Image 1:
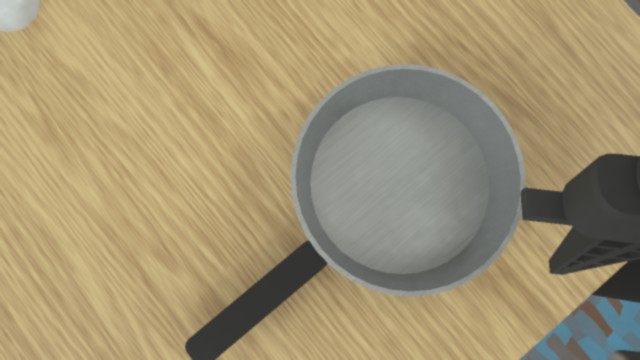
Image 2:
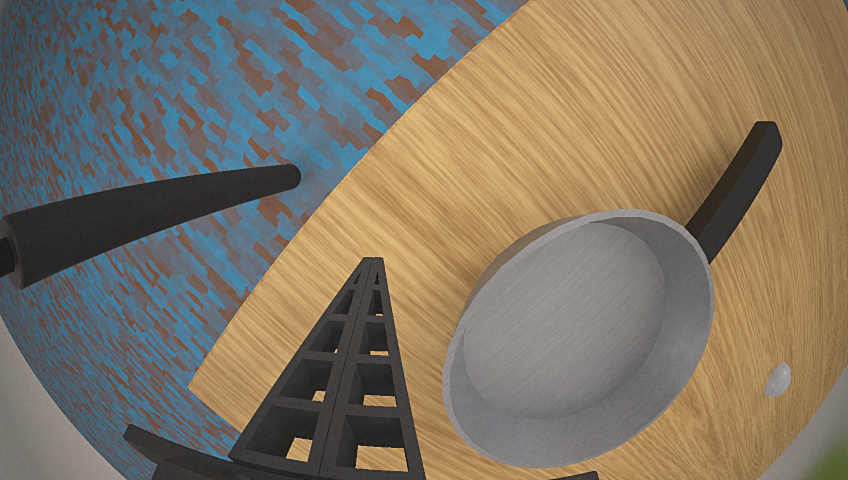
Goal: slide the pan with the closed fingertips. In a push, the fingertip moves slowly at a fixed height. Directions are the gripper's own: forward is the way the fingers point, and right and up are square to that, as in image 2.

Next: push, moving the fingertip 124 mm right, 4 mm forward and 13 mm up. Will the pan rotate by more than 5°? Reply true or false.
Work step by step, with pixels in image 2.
The push goes from (374, 265) to (628, 237).
In image 2, it goes mostly right.
The center of mass is at (591, 334). Projected to the push's height, it's at (598, 342).
The push's line passes above the center of mass.
Pushing right, above the center of mass, turns it clockwise.
Answer: true

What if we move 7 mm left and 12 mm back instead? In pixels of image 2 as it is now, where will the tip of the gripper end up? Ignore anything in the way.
(354, 282)

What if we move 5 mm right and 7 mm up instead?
(384, 252)

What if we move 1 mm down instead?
(374, 267)

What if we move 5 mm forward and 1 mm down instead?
(375, 261)

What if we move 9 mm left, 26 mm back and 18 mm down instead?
(349, 333)
